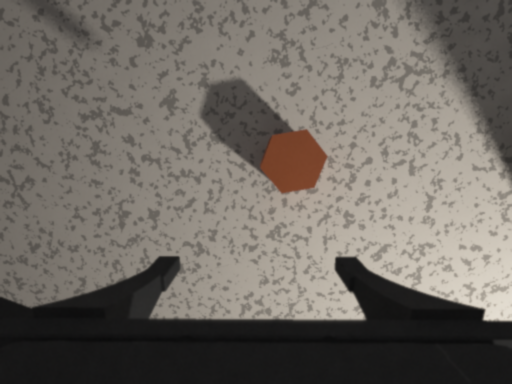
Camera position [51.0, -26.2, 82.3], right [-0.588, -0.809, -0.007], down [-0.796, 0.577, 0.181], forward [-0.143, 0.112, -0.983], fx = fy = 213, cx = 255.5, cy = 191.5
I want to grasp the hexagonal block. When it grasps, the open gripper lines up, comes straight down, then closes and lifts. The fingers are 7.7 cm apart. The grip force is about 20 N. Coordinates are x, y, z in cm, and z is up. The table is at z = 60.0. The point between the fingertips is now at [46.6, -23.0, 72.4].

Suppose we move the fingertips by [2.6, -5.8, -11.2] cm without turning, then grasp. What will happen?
It's held firmly, and lifts cleanly.
